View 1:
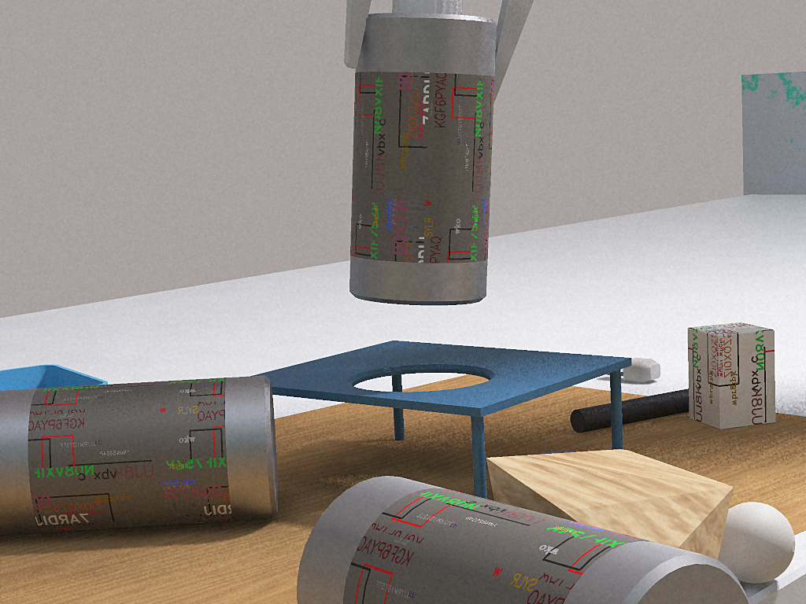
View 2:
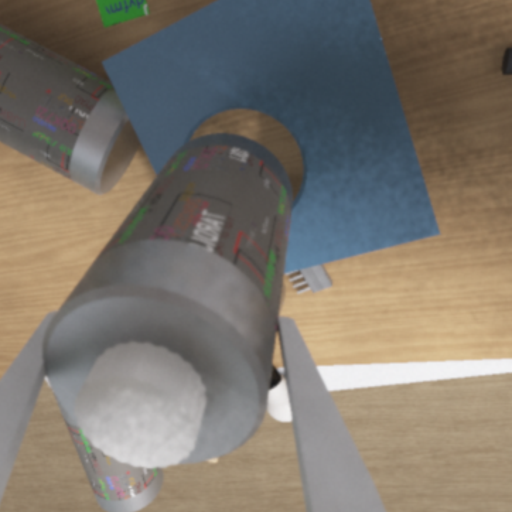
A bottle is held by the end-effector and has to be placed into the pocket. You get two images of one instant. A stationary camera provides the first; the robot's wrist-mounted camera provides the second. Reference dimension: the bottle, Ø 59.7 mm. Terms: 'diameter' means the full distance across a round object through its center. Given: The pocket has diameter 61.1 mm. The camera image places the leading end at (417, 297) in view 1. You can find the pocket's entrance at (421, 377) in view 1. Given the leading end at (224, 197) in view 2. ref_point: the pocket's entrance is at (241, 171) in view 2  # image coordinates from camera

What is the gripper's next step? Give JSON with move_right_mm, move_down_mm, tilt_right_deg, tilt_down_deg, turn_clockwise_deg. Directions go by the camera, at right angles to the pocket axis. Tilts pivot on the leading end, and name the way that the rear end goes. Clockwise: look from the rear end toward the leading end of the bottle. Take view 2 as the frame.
{"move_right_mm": -0.1, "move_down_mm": 0.0, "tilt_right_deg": -4, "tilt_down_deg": -1, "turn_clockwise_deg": 0}
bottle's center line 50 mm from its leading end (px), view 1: (421, 182)
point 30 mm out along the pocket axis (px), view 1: (418, 309)
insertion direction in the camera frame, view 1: [0.05, 0.99, 0.13]
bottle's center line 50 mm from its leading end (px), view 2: (202, 252)
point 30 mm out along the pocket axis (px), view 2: (227, 192)
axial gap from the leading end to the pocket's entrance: 35.4 mm
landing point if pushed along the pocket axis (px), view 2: (241, 171)
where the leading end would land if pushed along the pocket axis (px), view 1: (421, 377)
